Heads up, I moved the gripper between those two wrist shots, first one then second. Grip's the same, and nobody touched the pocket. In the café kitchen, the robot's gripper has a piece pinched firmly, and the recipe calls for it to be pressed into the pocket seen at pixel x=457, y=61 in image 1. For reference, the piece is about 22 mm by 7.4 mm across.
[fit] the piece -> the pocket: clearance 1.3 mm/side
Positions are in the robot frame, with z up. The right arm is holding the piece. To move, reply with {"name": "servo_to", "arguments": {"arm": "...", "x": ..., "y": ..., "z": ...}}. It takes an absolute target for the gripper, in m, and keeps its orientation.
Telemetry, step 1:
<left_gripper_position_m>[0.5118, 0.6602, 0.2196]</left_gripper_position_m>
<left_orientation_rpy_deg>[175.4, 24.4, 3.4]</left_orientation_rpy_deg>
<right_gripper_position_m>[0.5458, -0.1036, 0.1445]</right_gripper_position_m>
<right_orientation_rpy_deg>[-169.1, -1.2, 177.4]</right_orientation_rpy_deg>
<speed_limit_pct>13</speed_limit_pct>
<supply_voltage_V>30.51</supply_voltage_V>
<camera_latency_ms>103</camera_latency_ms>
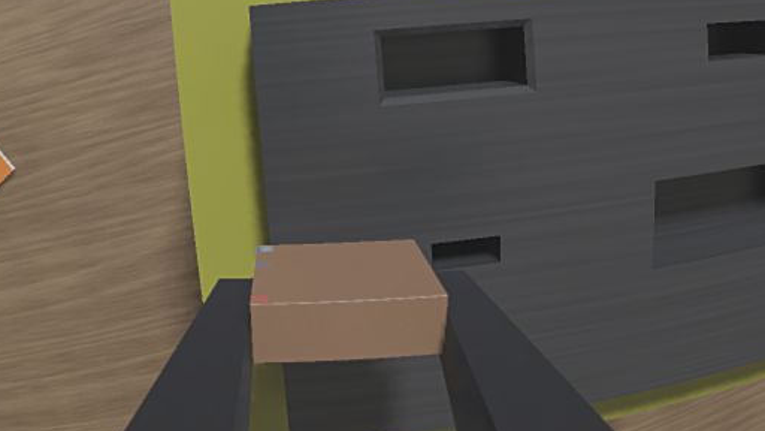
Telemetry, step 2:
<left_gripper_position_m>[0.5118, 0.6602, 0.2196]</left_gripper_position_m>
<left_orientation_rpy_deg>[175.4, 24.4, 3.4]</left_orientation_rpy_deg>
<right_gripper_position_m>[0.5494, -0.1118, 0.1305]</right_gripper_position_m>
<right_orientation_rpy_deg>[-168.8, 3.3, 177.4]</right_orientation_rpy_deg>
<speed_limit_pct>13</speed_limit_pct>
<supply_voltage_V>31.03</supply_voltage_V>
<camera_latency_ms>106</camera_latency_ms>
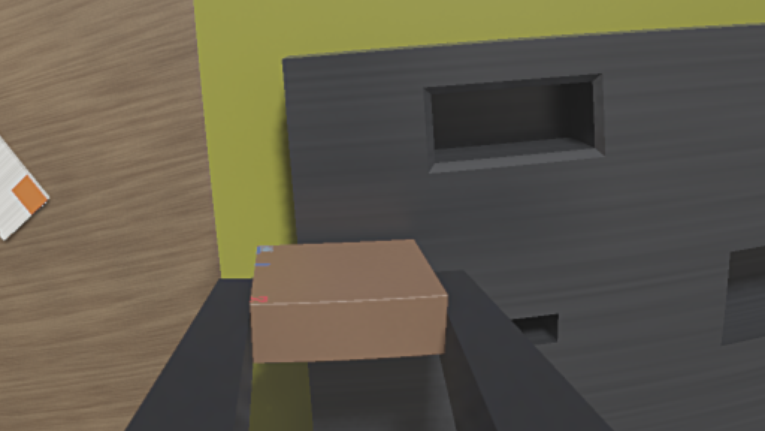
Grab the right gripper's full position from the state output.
[0.5494, -0.1118, 0.1305]
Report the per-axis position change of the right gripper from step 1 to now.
[0.0036, -0.0082, -0.0140]
